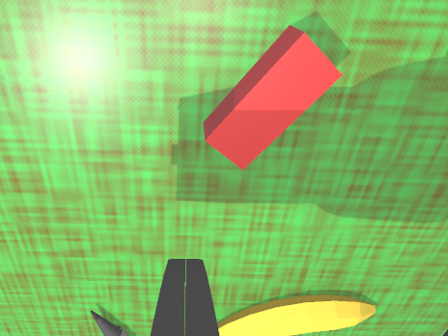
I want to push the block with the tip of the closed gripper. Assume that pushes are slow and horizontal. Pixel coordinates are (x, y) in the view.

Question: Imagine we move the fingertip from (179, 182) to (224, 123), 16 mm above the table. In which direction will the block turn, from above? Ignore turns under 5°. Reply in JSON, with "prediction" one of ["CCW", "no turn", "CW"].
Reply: {"prediction": "CW"}
